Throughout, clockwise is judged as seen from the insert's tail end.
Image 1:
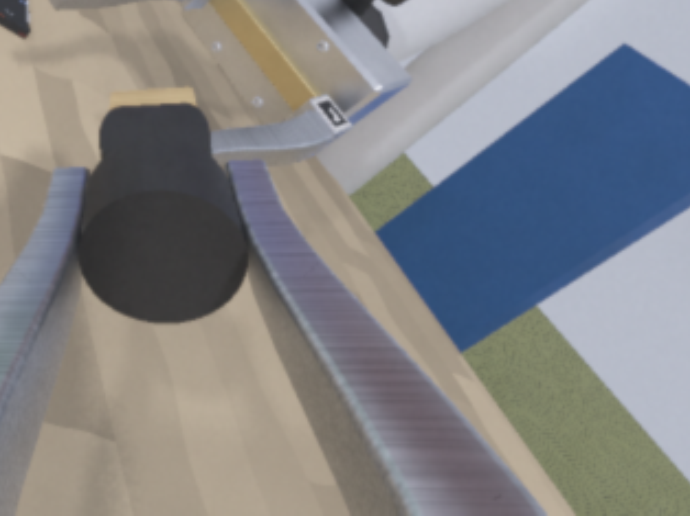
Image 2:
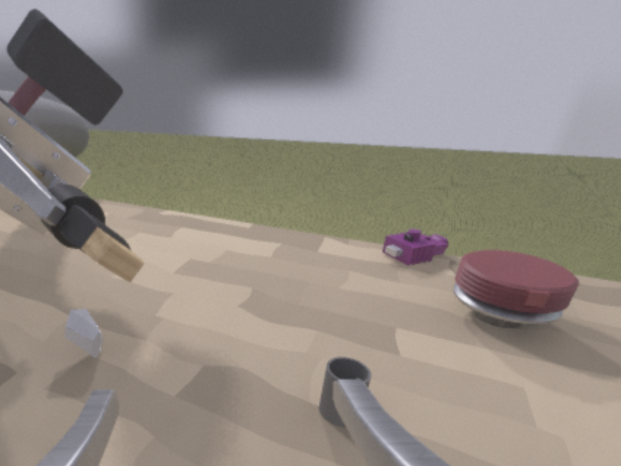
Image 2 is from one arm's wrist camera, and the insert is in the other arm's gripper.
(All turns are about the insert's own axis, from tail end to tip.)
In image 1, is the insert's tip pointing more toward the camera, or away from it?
Away
